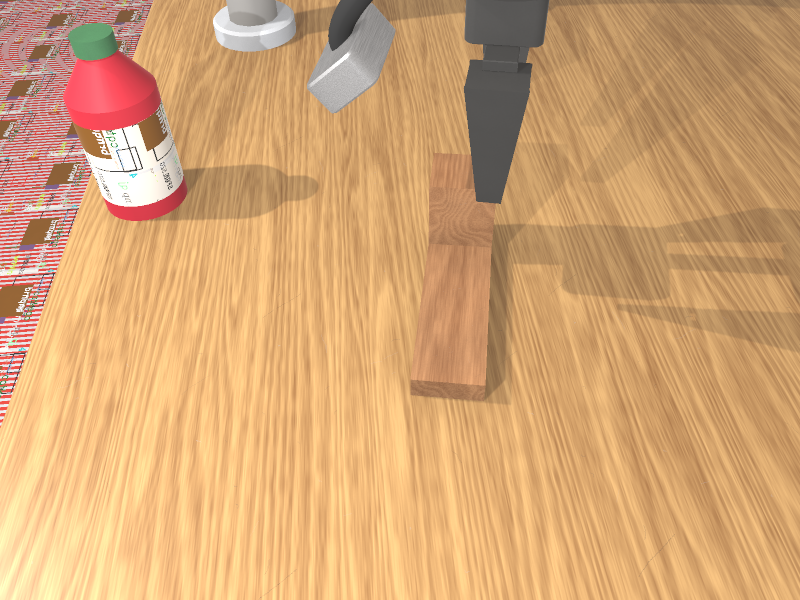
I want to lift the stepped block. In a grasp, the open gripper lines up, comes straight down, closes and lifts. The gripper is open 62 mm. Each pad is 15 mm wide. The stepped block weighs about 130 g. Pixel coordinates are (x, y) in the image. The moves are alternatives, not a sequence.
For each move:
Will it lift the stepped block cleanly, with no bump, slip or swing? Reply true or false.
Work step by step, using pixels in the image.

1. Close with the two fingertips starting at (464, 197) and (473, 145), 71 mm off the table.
Way in: clear.
Between the pads: nothing. They close 2 mm short of it.
Answer: false

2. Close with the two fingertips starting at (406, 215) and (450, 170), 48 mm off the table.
Way in: clear.
The fingers overlap it by 21 mm from their tips.
They meet a corner or a slope.
That's too steep for friction to hold.
Answer: false

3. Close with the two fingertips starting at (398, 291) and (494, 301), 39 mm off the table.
Way in: clear.
Between the pads: nothing. They close 23 mm short of it.
Answer: false
